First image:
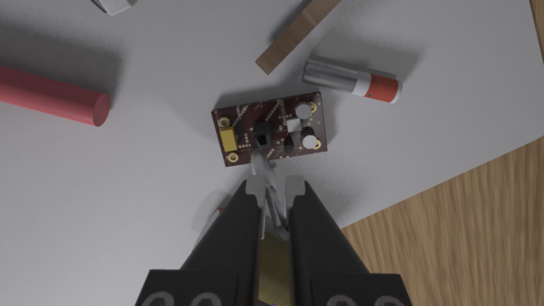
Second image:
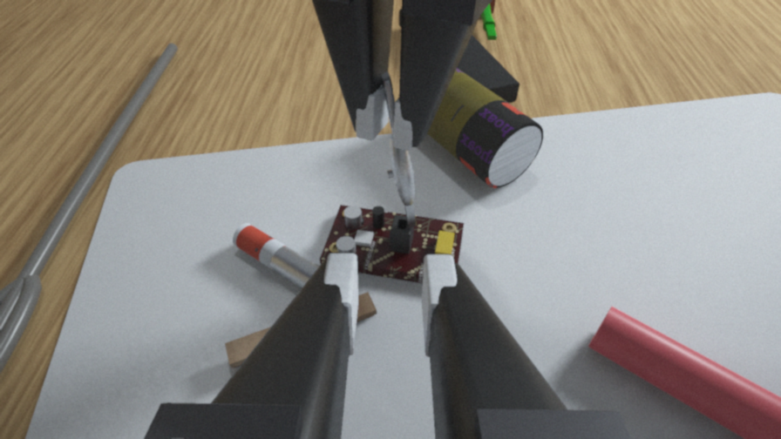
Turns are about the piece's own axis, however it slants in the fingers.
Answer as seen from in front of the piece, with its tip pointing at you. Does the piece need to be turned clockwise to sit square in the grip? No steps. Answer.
no

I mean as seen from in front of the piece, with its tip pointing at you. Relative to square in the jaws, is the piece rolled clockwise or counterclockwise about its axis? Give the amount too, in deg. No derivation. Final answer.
clockwise, 30.9°

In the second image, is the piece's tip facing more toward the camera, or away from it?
away

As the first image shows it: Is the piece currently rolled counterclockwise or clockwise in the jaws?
counterclockwise

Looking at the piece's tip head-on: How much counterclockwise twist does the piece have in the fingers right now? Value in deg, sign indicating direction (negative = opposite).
-30.9
